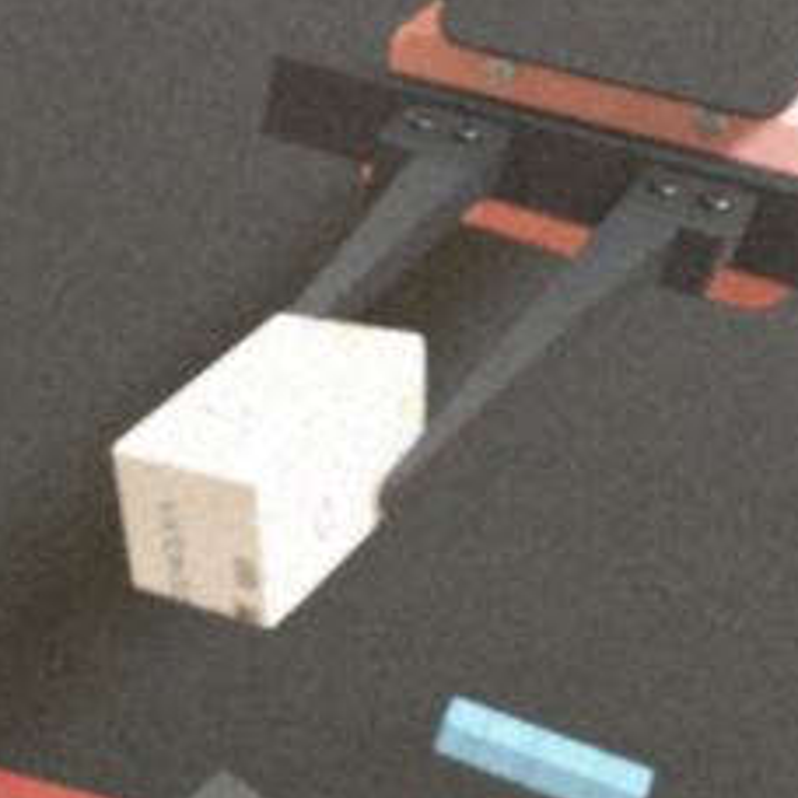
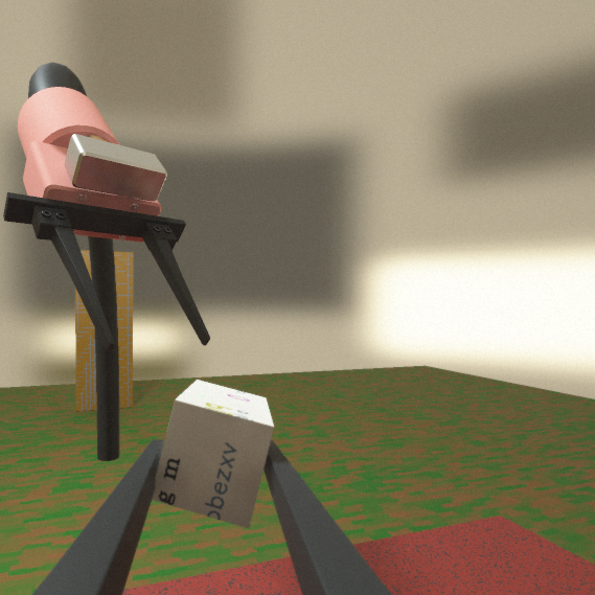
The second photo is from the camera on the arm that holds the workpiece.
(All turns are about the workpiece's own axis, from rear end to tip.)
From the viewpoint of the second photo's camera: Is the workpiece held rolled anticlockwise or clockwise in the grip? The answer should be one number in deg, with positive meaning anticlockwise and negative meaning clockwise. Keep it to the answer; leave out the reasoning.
-14
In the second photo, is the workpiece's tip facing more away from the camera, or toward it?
away
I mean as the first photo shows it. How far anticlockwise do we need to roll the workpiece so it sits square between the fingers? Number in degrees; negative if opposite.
-14
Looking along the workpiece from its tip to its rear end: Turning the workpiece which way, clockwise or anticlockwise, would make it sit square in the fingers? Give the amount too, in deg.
clockwise, 14 deg
